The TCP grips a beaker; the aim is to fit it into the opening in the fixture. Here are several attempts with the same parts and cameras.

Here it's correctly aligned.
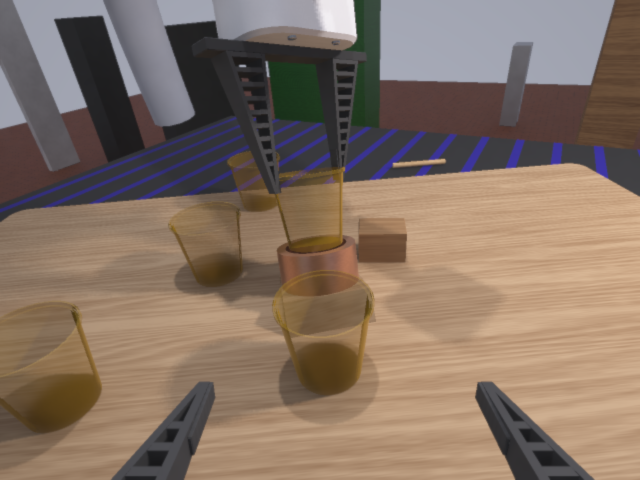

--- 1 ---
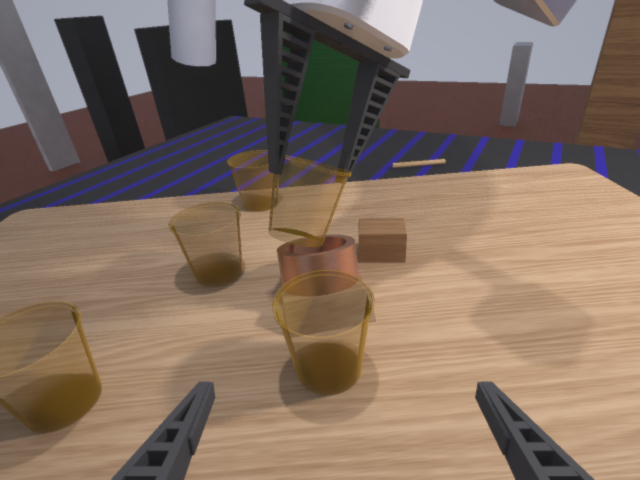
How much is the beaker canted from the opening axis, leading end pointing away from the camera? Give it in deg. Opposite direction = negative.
2
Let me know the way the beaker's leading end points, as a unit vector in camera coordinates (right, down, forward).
[-0.23, 0.94, 0.25]

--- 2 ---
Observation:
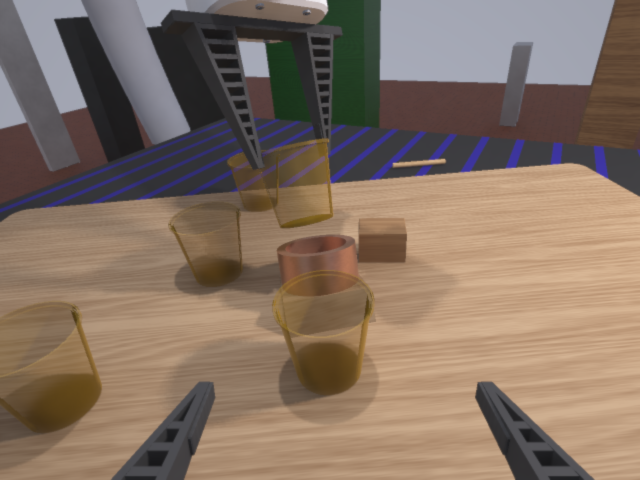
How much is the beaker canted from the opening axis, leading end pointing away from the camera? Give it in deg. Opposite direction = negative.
-3
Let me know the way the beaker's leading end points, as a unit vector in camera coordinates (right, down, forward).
[0.21, 0.96, 0.19]
